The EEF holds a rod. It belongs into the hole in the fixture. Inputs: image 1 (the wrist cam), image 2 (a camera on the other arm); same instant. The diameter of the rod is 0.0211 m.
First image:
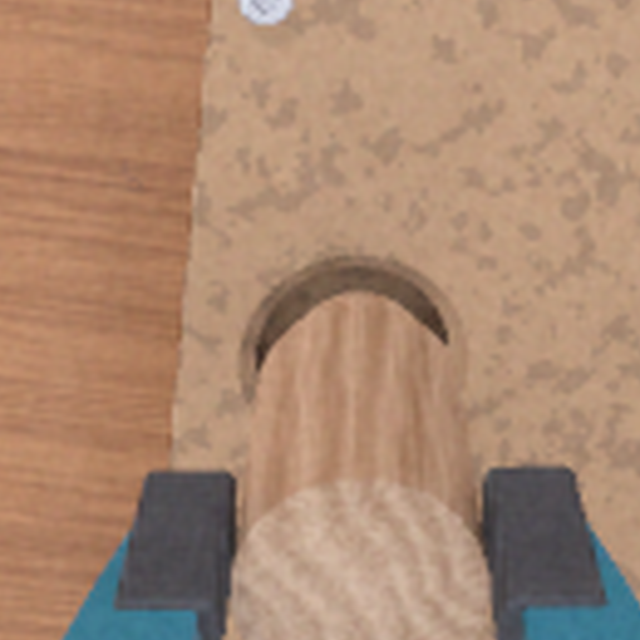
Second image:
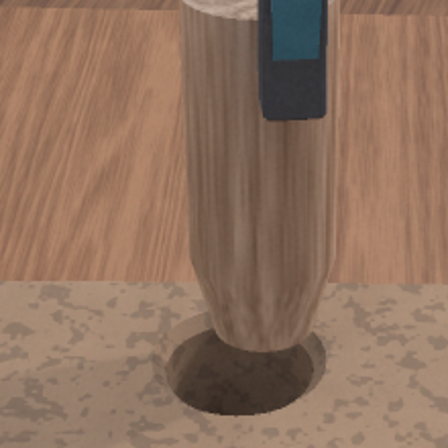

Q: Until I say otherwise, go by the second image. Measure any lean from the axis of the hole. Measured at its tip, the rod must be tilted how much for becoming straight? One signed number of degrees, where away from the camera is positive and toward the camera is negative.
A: +3.9°
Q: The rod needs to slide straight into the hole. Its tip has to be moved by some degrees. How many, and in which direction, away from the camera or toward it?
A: 3.9 degrees, away from the camera.
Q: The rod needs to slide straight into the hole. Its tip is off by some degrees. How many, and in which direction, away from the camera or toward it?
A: 3.9 degrees, toward the camera.
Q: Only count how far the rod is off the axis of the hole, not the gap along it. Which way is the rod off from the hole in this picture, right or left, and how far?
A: Right, 4 mm
